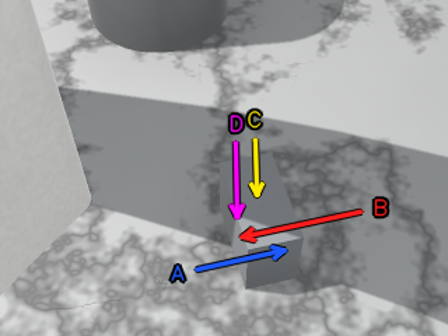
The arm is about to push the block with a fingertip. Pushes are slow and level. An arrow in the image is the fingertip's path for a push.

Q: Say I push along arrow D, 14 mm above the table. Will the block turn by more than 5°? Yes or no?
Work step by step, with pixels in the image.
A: The push goes from (235, 142) to (237, 216).
In the image, it goes mostly down.
The center of mass is at (258, 221).
The push's line passes left of the center of mass.
Pushing down, left of the center of mass, turns it counterclockwise.
Answer: Yes
